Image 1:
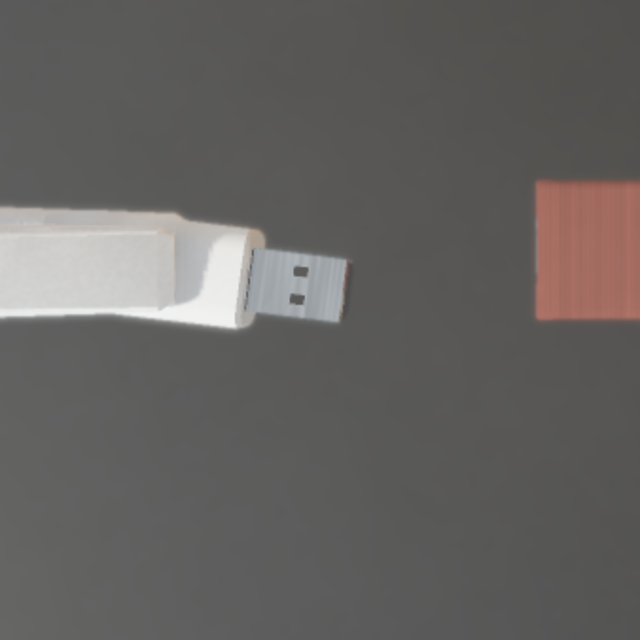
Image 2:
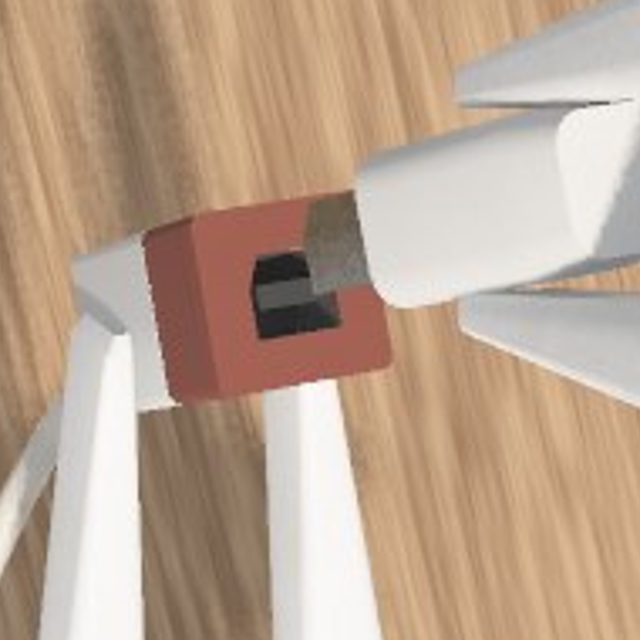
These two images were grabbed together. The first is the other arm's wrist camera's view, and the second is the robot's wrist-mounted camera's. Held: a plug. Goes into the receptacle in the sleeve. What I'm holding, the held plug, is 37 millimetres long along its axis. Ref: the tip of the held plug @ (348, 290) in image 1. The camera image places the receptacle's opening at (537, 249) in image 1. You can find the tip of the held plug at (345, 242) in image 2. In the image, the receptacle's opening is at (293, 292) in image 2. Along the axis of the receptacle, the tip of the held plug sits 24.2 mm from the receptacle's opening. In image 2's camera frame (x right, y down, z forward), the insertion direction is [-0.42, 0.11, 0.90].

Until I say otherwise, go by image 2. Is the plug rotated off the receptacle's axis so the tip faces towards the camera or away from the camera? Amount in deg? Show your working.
If it were straight, the plug would be seen about 25° from end-on
It's seen about 32° from end-on
Its tail end leans 32 - 25 = 7° away from the camera, so its tip points towards the camera
So: Towards, 7 deg
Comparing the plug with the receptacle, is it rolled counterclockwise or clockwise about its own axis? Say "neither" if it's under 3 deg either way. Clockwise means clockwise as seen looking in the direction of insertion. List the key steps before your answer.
Across its tip, its midline runs from (336, 197) to (353, 287)
Matched to the receptacle, that would run from (337, 197) to (353, 287)
So it's rolled about 1° counterclockwise
So: neither
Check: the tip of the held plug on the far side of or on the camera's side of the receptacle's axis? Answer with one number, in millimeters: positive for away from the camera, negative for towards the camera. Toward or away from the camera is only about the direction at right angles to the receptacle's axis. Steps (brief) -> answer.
Image 2: tip at (345, 242), receptacle at (293, 292)
Image 1: tip at (348, 290), receptacle at (537, 249)
Let g be the gap along the axis, d the offset away from image 2's camera, and s the offset downward in image 2
s ≈ -2.9 mm
In image 2 it looks 5.0 mm out along the axis: 0.4 g + 0.92 d + 0.01 s = 5.0
In image 1 it looks 24.3 mm out along the axis: 1.0 g - 0.01 s = 24.3
Solving: g = 24.3 mm, d = -5.1 mm
So: -5.1
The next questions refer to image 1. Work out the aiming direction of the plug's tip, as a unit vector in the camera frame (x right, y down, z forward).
[0.99, 0.13, 0.11]
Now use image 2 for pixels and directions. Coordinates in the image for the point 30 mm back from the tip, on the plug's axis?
(566, 191)
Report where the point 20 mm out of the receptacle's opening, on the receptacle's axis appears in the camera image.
(387, 269)
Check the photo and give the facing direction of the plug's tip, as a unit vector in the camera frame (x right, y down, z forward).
[-0.53, 0.12, 0.84]
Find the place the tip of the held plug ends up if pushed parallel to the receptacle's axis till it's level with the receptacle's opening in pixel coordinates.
(234, 272)
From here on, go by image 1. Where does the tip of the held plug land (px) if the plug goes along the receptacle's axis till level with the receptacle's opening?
(536, 290)
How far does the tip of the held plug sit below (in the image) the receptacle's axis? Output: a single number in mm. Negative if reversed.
5.2
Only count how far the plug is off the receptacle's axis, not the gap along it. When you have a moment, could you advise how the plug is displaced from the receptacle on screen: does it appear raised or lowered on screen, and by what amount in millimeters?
Lowered, 5.2 mm
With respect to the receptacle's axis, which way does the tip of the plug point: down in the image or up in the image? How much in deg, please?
Down, 7 deg
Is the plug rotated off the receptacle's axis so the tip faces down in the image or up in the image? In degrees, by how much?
Down, 7 deg
